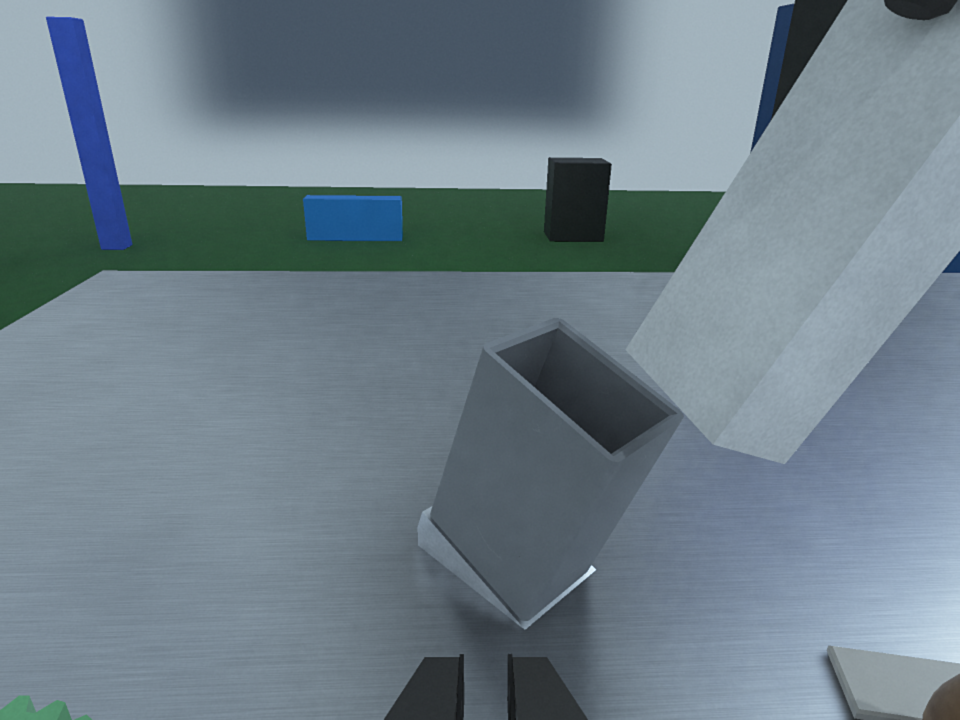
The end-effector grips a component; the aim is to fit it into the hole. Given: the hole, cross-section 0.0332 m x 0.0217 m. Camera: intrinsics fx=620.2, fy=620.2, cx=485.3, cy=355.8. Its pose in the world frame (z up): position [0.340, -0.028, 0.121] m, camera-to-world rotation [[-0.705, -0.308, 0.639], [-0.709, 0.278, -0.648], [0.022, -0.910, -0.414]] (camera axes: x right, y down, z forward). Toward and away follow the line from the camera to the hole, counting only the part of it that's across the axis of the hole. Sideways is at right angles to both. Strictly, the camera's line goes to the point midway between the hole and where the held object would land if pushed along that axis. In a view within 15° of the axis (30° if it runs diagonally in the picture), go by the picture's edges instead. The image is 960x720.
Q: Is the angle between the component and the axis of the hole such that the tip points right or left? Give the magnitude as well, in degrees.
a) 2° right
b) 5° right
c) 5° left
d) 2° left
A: c
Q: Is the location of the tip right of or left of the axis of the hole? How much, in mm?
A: 21.7 mm right
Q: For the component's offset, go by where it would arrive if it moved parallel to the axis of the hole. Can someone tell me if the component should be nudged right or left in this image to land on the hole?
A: It should be nudged left.
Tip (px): [699, 403]
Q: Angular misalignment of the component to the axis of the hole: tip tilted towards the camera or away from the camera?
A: Towards
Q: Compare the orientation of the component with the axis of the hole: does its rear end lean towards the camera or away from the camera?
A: Away
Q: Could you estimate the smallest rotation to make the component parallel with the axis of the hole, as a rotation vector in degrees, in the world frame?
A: [-17, -1, -6]
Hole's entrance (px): [583, 380]
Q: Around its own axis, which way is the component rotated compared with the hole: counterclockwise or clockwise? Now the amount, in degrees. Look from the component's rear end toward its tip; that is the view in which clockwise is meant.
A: 29° clockwise
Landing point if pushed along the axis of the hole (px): [669, 451]
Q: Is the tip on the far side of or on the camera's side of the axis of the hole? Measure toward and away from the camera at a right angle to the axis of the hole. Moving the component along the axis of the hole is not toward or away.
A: Camera's side
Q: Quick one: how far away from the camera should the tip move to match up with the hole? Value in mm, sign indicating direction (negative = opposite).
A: 7.5
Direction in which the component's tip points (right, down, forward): [-0.44, 0.82, 0.37]
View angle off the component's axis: 75°
